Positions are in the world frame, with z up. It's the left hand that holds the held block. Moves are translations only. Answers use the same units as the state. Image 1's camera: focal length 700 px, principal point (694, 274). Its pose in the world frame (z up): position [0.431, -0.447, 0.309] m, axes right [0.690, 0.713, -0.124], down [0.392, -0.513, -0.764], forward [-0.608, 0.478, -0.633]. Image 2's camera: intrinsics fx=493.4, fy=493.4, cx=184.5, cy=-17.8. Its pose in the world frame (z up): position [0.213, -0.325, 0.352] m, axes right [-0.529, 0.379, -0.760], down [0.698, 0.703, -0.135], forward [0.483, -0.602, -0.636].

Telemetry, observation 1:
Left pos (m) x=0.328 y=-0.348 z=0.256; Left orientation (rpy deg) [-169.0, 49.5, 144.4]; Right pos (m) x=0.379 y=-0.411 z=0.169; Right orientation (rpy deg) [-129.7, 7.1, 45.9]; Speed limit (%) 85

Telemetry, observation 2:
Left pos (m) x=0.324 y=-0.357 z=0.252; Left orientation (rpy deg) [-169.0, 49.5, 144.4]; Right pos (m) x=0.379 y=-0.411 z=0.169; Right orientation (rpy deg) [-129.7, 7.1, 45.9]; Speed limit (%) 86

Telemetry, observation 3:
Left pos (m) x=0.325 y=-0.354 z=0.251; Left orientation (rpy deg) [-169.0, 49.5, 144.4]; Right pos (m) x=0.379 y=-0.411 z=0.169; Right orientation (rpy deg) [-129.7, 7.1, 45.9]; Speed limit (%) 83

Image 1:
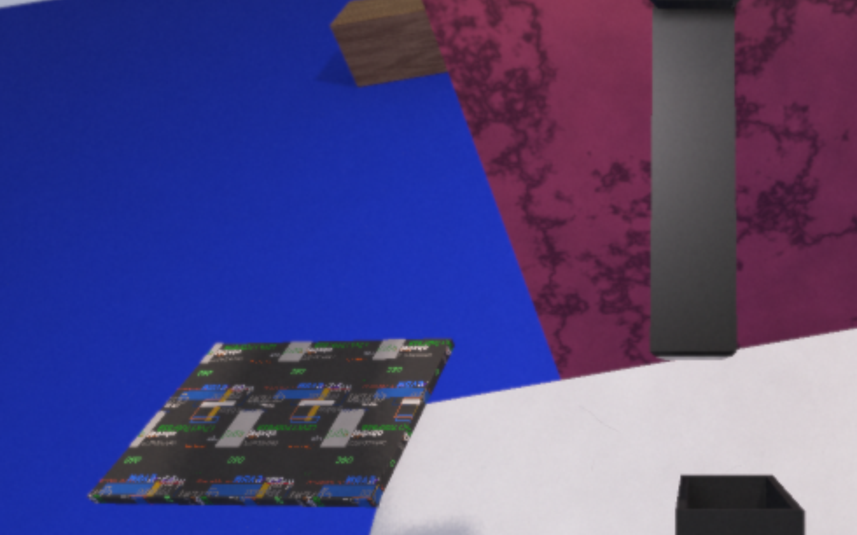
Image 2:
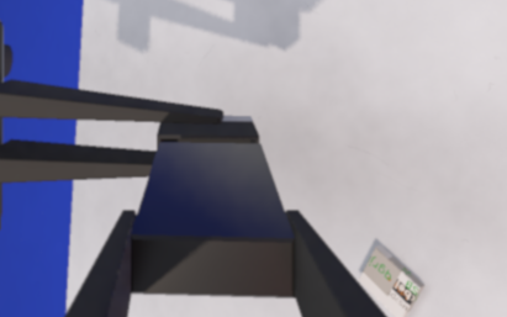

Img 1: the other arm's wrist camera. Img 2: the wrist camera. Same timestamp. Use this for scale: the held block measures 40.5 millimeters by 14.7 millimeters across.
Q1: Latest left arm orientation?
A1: [-169.0, 49.5, 144.4]
